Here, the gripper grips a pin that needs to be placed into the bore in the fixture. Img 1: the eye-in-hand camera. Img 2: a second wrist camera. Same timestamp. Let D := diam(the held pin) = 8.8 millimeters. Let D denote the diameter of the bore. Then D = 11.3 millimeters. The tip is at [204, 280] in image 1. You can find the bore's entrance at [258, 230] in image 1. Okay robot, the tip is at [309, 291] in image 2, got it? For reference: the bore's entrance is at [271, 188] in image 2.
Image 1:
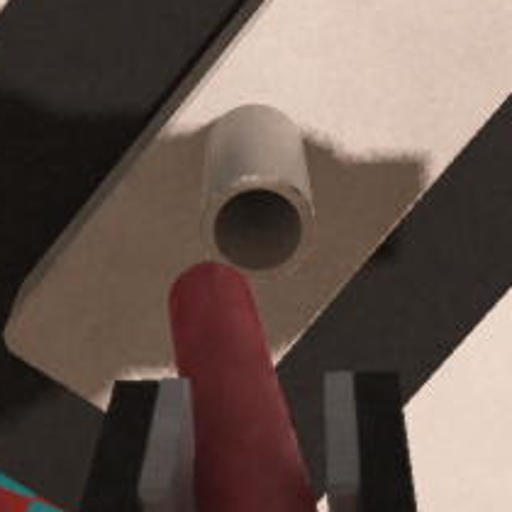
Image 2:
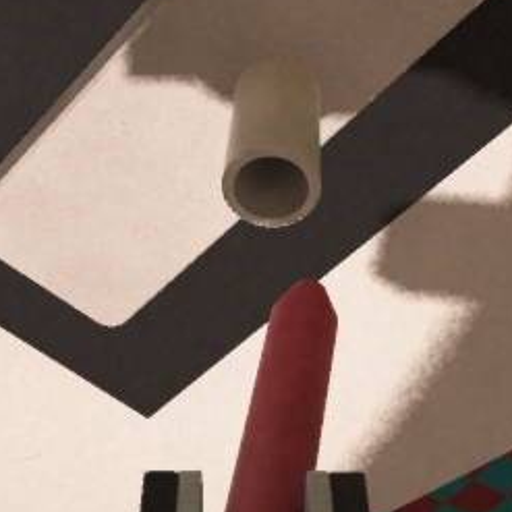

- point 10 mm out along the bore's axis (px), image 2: [268, 228]
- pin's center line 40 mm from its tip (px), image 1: [254, 499]
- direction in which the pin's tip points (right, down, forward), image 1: [-0.19, -0.22, 0.96]
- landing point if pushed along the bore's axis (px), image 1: [209, 209]
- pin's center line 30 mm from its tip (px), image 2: [273, 477]
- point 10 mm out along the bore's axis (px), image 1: [259, 266]
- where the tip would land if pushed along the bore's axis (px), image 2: [310, 208]

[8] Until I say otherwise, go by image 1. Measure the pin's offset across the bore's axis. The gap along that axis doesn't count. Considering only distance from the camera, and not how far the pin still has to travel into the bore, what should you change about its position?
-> Move it farther from the camera

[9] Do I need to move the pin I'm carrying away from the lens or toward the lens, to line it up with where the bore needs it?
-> I need to move it away from the lens.

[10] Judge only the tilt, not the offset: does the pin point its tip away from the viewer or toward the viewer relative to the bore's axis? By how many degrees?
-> away, 3 degrees

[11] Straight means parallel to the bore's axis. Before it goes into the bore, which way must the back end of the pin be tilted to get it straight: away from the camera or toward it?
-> The back end must be tilted 3° away from the camera.
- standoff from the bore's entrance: 19.3 mm

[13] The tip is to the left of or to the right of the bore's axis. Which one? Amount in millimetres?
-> left, 6.2 mm

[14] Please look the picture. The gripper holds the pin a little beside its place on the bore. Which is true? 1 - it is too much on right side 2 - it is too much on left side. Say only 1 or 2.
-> 2

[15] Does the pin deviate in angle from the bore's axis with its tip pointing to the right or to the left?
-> left

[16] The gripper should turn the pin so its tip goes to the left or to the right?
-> So the tip goes to the right.

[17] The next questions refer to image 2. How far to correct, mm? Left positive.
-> 6.0 mm

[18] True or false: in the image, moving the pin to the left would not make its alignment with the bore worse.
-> True
